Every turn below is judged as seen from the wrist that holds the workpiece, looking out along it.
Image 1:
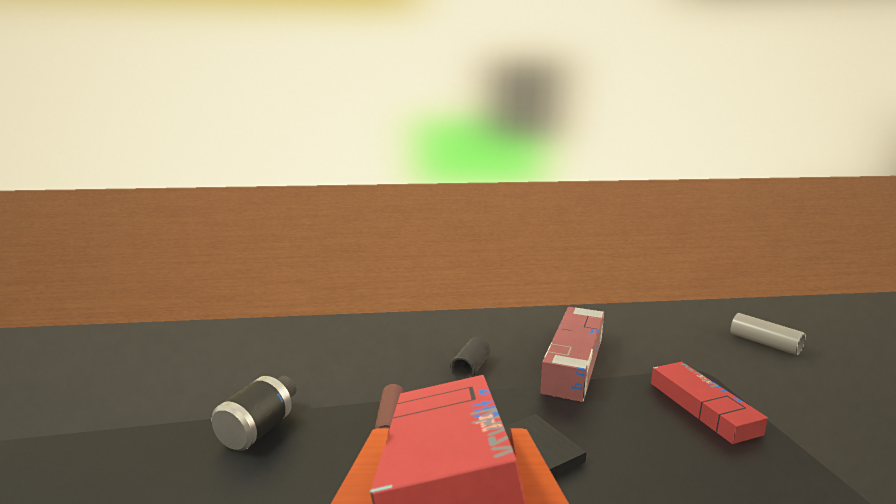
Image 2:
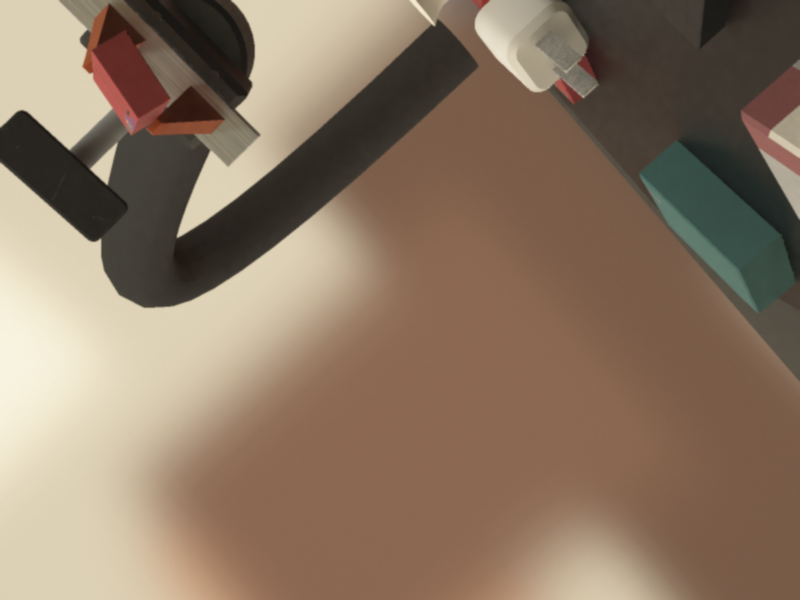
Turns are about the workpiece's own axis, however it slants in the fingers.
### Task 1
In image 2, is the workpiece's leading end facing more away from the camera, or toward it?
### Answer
toward

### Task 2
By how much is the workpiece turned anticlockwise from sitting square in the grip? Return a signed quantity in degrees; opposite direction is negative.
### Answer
13
